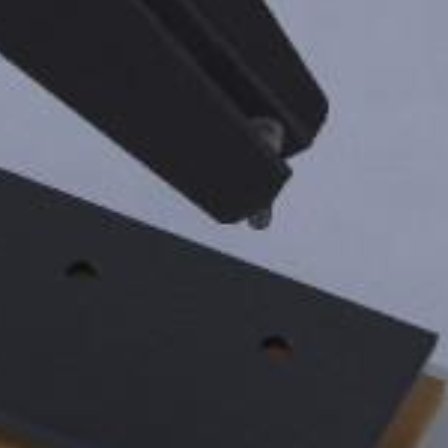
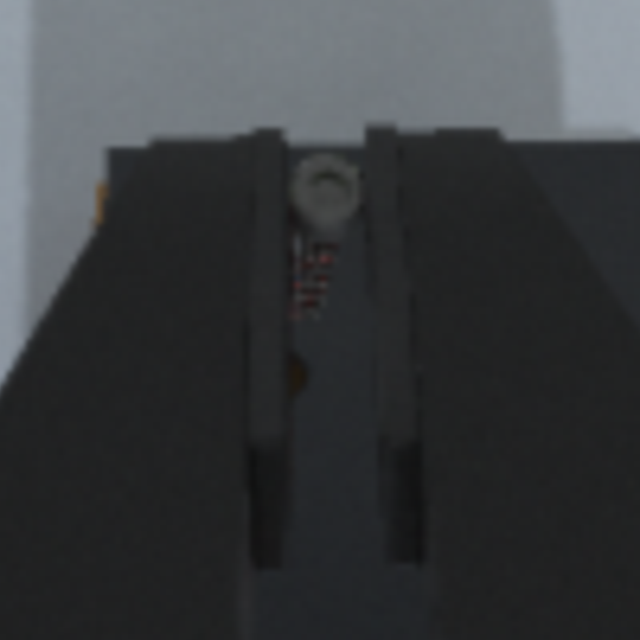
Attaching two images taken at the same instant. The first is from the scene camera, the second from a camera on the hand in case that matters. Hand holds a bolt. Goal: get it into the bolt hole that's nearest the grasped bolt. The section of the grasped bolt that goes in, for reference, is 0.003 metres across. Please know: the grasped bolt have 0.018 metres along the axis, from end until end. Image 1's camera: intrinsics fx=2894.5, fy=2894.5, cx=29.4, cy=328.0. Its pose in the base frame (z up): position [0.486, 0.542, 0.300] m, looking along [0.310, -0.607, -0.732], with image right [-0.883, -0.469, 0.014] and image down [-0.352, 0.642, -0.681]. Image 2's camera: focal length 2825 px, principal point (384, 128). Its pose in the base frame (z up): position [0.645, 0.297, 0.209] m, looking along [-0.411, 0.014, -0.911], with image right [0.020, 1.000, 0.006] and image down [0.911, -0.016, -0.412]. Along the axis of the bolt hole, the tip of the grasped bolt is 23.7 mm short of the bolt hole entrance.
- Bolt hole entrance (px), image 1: (276, 346)
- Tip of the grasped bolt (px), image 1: (259, 222)
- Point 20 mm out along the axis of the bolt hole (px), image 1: (287, 241)
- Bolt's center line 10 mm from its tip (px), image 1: (261, 171)
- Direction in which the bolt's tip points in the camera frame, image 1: [0.03, 0.60, 0.80]
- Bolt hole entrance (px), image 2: (278, 372)
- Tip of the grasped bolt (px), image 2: (299, 300)
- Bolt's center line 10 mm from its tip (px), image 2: (314, 241)
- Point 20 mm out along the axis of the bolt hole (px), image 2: (269, 272)
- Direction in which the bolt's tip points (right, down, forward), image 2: [-0.12, 0.42, 0.90]
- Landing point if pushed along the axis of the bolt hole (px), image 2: (306, 417)
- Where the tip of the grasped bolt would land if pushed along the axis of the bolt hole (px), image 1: (246, 346)

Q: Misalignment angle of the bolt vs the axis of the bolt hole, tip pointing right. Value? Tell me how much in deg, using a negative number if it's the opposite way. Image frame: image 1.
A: +2

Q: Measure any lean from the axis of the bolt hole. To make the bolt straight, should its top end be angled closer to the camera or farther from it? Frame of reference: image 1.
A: It should be angled farther from the camera.

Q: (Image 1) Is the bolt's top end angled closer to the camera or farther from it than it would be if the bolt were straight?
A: It's angled closer to the camera.
